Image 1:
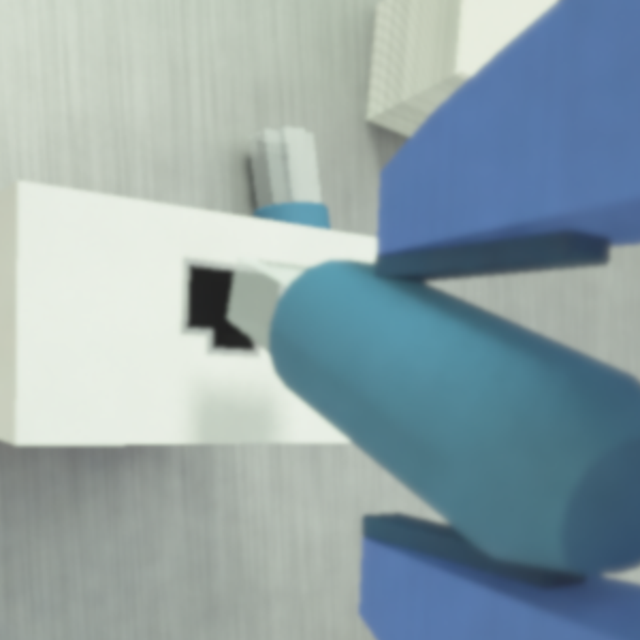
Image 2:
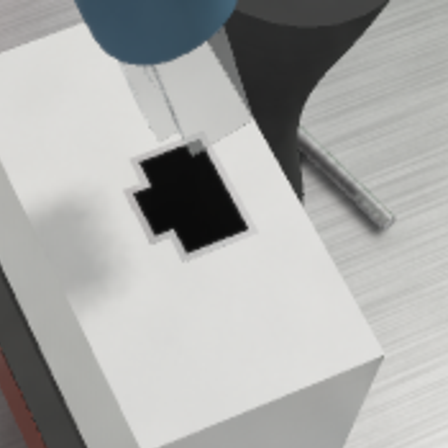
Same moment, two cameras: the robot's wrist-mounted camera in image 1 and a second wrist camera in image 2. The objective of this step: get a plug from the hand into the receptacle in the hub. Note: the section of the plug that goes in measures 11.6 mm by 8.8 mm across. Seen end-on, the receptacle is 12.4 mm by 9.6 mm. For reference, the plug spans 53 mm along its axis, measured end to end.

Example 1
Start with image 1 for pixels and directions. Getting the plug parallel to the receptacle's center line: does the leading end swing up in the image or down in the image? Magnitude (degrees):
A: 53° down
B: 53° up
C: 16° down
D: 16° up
C
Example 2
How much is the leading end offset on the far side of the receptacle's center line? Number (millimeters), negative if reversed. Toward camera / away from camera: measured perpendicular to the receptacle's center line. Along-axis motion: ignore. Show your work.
Image 1: leading end at x=281, y=293, receptacle at x=235, y=300
Image 2: leading end at x=198, y=96, receptacle at x=193, y=195
Let g be the gap along the axis, d the offset away from image 1's camera, and s the offset downward in image 1
s ≈ -0.4 mm
In image 1 it looks 5.1 mm out along the axis: 0.46 g + 0.89 d = 5.1
In image 2 it looks 9.1 mm out along the axis: 0.58 g - 0.62 d - 0.53 s = 9.1
Solving: g = 13.8 mm, d = -1.4 mm
Answer: -1.4
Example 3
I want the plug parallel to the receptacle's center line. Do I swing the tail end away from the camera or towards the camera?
away
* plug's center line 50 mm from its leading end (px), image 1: x=599, y=488
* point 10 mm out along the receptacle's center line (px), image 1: x=276, y=297
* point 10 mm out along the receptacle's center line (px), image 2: x=200, y=135
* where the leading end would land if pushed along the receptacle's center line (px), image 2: x=188, y=183
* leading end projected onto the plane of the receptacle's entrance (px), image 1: x=223, y=298
